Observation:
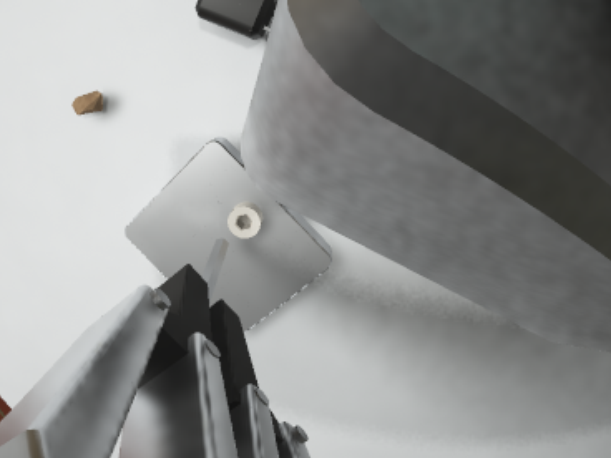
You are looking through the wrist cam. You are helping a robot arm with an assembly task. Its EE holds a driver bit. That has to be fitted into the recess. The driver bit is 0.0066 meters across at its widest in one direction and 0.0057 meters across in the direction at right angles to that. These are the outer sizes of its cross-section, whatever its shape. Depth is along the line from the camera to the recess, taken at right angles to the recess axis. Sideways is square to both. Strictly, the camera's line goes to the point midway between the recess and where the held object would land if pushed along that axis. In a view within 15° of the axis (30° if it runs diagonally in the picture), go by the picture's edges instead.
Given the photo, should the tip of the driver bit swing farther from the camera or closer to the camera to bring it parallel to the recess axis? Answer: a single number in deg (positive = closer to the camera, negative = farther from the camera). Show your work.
If it were straight, the driver bit would be seen about 25° from end-on
It's seen about 26° from end-on
Its tail end leans 26 - 25 = 1° farther from the camera, so its tip points closer to the camera
Final answer: -1

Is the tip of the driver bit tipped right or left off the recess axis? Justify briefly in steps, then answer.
Tip at (221, 244)
30 mm back along its center line: (209, 277)
If it were straight, that would be at (203, 273)
The difference has a component of 7.0 px right
At about 2.75 px/mm, that's 7.0 / 2.75 = 2.5 mm
Its tail end leans asin(2.5 / 30) = 5° that way, so its tip points left
Final answer: Left

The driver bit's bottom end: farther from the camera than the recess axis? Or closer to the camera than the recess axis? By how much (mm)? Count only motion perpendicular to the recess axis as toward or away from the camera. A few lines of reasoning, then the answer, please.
Tip at (221, 244), recess at (243, 222)
Gap along the axis ≈ 7.4 mm
Pushed straight in, it lands at (225, 238)
Its miss has a component of 22.6 px farther from the camera
Scale that way ≈ 2.13 px/mm
Offset = 22.6 / 2.13 = 10.6 mm
Final answer: 10.6 mm farther
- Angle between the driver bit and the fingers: 15°
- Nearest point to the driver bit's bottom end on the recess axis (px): (240, 228)
